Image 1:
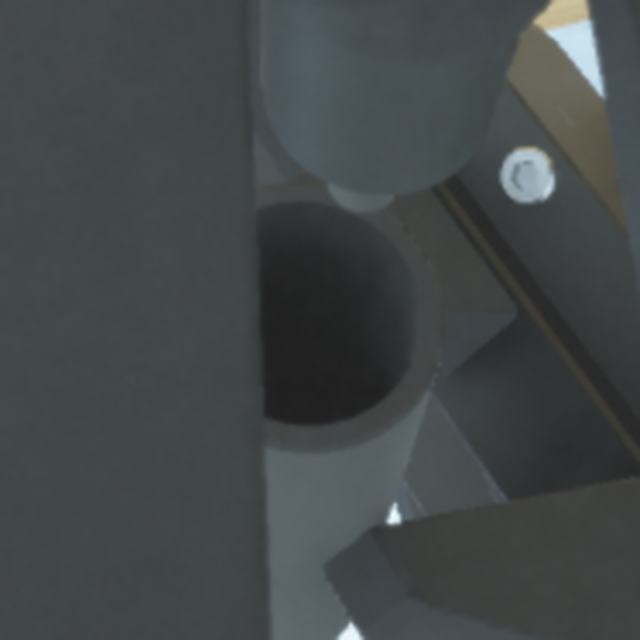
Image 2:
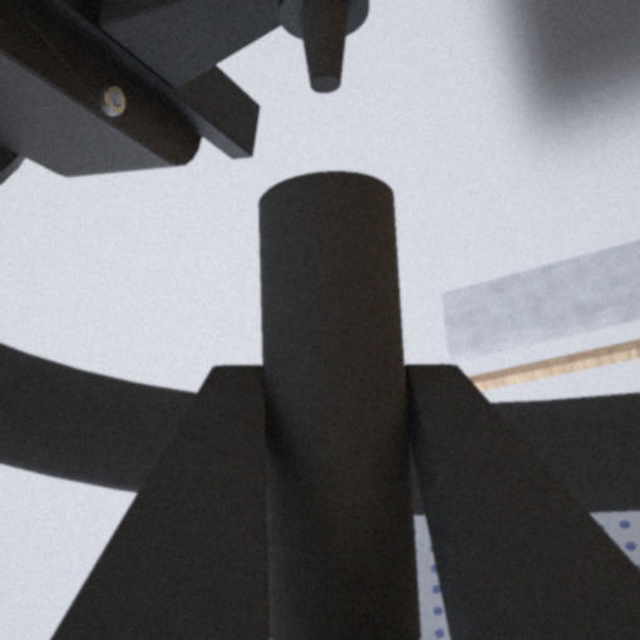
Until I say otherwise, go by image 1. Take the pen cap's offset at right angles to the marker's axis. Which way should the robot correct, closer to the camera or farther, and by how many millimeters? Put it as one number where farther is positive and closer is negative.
+2 mm

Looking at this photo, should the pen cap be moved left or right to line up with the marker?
It should be moved right.

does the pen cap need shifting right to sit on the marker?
yes

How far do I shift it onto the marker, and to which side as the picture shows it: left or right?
2 mm to the right
